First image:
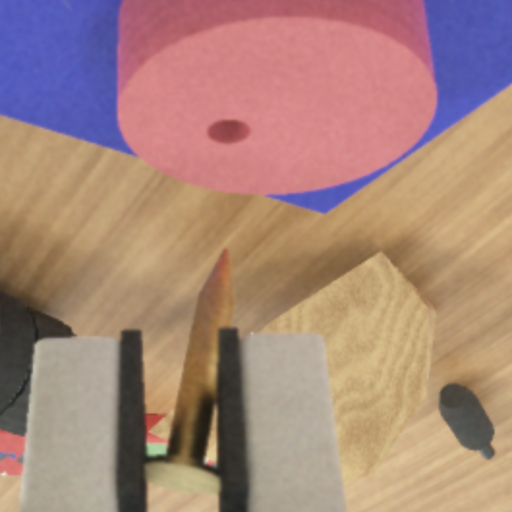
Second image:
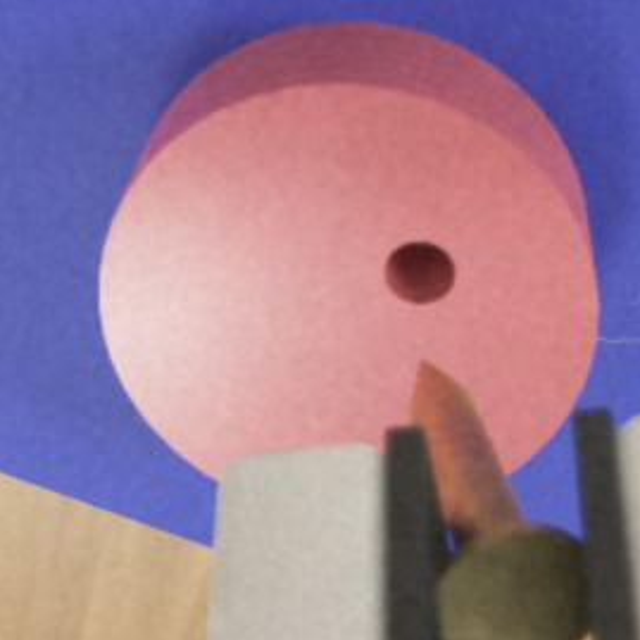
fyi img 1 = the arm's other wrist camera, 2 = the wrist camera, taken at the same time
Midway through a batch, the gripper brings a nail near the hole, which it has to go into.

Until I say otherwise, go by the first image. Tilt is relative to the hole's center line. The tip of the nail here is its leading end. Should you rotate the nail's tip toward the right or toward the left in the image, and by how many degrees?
Toward the left, 12°
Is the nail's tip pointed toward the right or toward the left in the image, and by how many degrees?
Toward the right, 12°
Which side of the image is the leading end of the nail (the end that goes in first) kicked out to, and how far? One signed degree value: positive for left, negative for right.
-12°
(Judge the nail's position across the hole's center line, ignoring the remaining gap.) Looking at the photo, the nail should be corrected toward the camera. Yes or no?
Yes
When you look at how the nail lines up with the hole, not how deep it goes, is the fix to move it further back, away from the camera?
No
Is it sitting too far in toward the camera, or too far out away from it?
Too far out away from it
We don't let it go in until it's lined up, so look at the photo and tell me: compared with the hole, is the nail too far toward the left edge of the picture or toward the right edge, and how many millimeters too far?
Toward the left edge, 1 mm
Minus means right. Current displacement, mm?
1 mm
